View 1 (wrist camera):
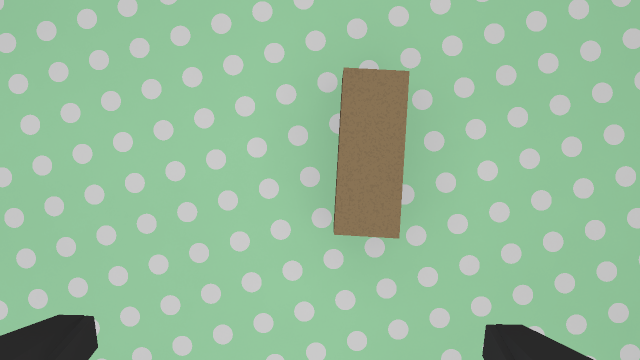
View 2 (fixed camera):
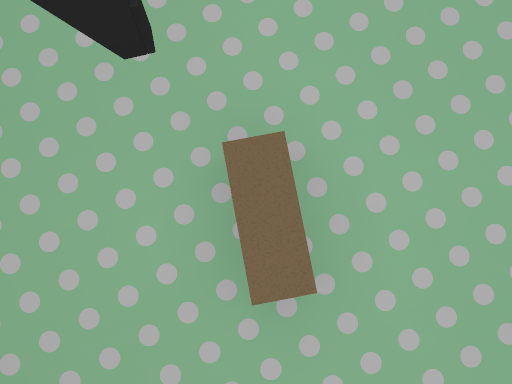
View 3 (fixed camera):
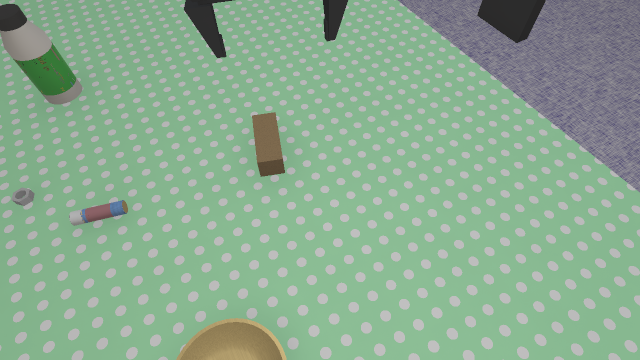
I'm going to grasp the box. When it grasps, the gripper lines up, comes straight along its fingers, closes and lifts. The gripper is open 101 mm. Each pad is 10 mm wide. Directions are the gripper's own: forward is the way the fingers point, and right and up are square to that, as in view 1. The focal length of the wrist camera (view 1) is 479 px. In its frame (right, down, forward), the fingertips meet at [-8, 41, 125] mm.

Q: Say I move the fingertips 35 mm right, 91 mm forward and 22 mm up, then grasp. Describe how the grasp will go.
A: It's held firmly, and lifts cleanly.
